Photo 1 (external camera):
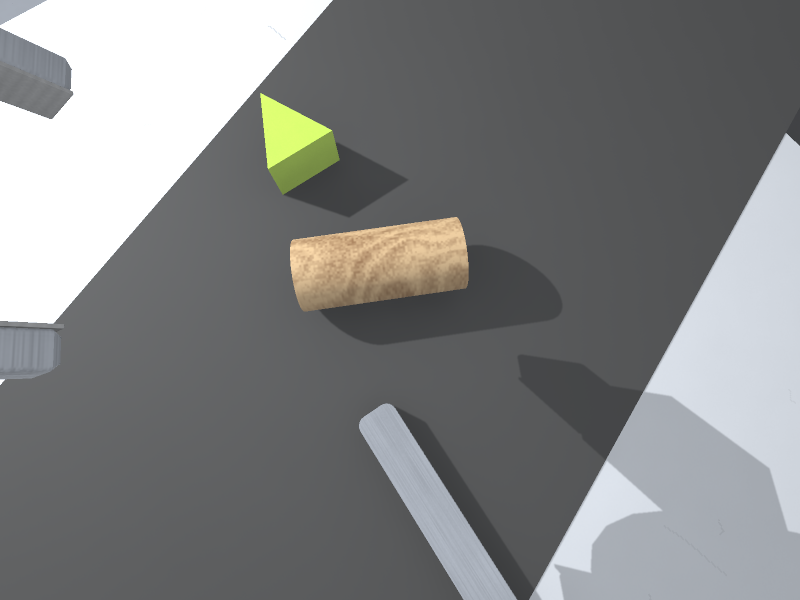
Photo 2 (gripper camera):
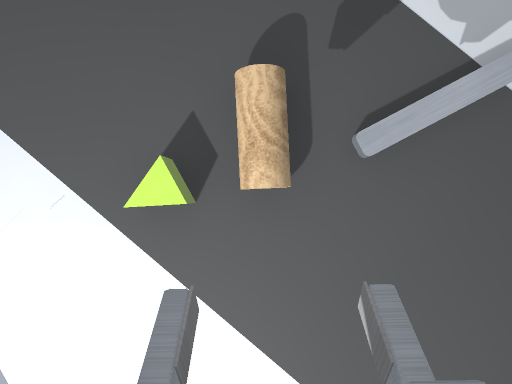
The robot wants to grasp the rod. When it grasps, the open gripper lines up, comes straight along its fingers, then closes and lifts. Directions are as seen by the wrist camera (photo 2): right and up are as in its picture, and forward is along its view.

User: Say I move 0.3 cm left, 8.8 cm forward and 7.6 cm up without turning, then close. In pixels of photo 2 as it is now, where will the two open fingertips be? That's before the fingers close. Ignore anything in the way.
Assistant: (217, 137) and (312, 133)

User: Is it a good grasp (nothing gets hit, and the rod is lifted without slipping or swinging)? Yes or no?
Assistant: Yes
